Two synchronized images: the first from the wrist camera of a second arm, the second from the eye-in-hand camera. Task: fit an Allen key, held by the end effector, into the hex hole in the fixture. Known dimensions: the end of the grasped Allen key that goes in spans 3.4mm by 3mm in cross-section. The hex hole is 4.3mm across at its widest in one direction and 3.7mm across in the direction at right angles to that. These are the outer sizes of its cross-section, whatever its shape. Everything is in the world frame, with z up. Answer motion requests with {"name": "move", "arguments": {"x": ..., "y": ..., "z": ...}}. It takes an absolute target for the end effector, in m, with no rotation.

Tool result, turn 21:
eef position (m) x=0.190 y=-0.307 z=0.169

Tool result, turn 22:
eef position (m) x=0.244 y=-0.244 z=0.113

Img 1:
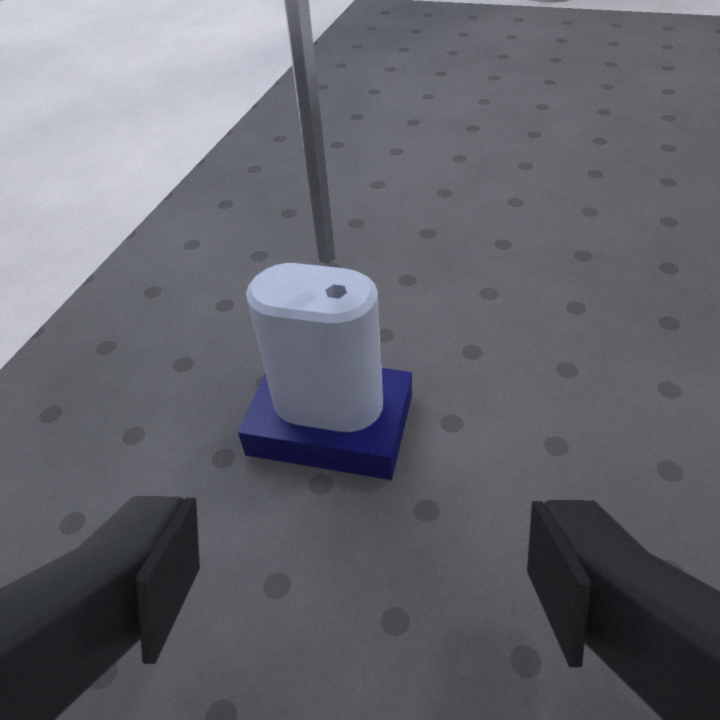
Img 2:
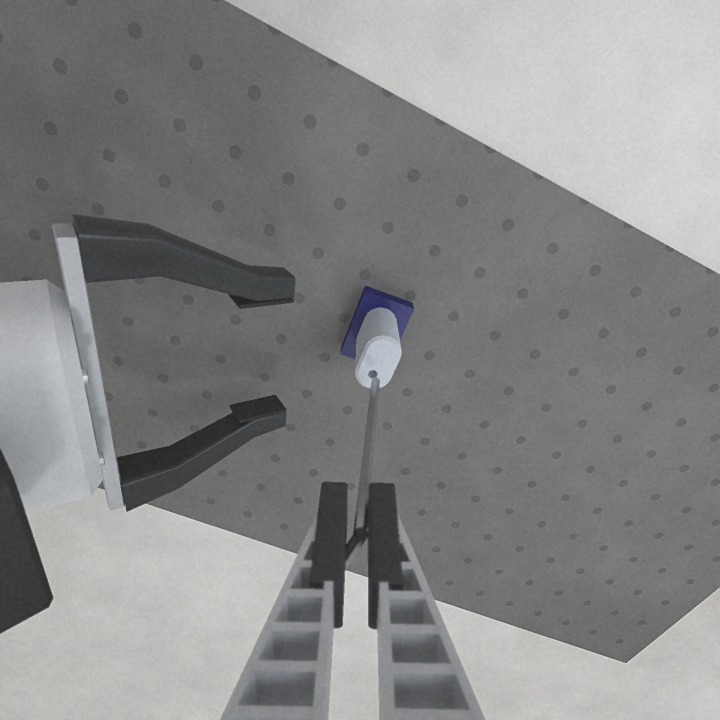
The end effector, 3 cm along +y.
{"name": "move", "arguments": {"x": 0.244, "y": -0.214, "z": 0.113}}

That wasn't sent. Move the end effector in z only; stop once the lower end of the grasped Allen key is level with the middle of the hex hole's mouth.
{"name": "move", "arguments": {"x": 0.244, "y": -0.244, "z": 0.106}}
